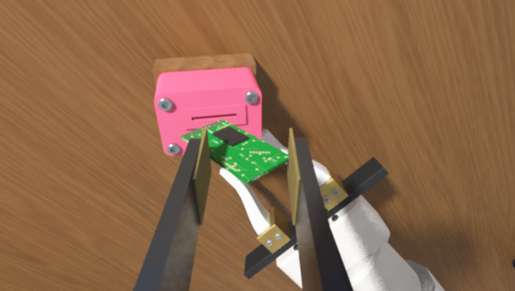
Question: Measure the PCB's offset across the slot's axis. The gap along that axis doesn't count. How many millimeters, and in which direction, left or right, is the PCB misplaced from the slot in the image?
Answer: 6.6 mm, left

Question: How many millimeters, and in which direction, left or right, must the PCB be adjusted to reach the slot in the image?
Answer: 6.6 mm, right

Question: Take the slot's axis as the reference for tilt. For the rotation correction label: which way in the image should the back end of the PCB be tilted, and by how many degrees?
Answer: Left, 32°

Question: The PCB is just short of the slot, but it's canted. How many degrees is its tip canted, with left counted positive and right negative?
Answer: +32°

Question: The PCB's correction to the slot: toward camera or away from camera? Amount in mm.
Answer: Away from camera, 4.8 mm.

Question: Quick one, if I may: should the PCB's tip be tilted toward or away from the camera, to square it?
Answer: Toward

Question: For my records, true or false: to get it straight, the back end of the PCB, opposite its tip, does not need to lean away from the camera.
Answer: False
